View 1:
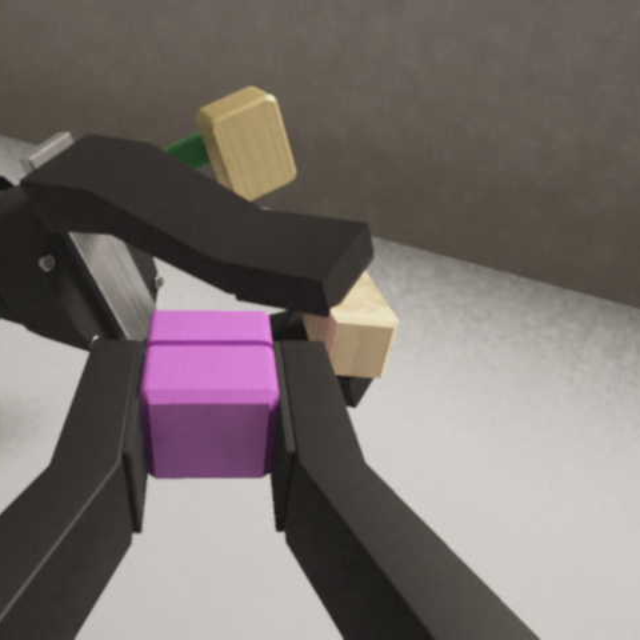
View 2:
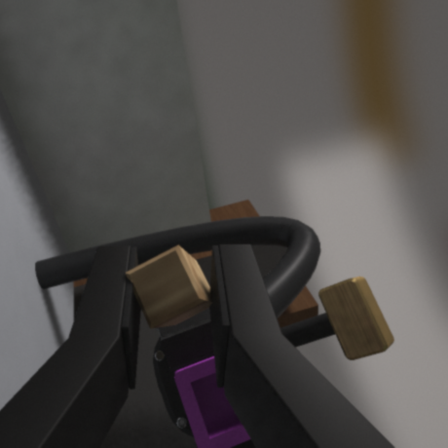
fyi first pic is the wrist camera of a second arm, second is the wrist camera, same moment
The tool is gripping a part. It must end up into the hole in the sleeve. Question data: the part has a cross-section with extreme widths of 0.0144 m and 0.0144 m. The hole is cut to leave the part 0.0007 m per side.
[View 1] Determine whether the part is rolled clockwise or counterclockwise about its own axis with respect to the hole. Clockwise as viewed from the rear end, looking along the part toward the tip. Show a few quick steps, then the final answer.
Across its tip, its midline runs from [331, 347] to [387, 352]
Matched to the hole, that would run from [331, 350] to [388, 350]
So it's rolled about 6° counterclockwise
So: counterclockwise
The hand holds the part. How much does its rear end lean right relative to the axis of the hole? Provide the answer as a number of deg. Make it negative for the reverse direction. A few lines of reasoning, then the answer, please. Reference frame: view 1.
Tip at [359, 350]
20 mm back along its center line: [340, 310]
If it were straight, that would be at [343, 296]
The difference has a component of 3.4 px left
At about 4.11 px/mm, that's 3.4 / 4.11 = 0.8 mm
Its rear end leans asin(0.8 / 20) = 2° that way, so its tip points right
So: -2
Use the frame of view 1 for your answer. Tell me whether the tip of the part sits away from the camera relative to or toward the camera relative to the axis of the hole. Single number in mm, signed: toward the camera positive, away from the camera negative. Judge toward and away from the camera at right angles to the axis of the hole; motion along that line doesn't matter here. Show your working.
Tip at [359, 350], hole at [209, 355]
Gap along the axis ≈ 1.7 mm
Pushed straight in, it lands at [361, 355]
Its miss has a component of 22.7 px away from the camera
Scale that way ≈ 3.5 px/mm
Offset = 22.7 / 3.5 = 6.5 mm
So: -6.5
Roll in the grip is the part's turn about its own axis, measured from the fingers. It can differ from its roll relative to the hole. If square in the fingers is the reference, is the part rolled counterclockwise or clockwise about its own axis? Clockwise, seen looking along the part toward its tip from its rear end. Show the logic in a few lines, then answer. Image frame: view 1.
Across its tip, its midline runs from [331, 347] to [387, 352]
Square in the fingers, that would run from [332, 358] to [387, 341]
So it's rolled about 25° counterclockwise
So: counterclockwise
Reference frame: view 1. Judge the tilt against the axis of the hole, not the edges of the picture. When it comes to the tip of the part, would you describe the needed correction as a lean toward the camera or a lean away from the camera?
Away
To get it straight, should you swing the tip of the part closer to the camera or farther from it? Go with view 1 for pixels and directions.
farther
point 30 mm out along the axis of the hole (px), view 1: [209, 277]
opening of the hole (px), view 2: [225, 399]
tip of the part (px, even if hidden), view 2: [186, 292]
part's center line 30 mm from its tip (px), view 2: [166, 286]
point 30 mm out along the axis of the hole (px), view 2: [240, 416]
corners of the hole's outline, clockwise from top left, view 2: [190, 382], [240, 362], [261, 417], [209, 438]
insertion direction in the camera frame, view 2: [-0.01, 0.30, 0.95]
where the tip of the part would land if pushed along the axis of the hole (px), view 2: [186, 293]
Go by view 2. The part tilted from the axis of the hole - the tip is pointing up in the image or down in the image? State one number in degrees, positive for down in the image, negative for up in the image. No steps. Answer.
-4
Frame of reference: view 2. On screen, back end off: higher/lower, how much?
Lower, 4°
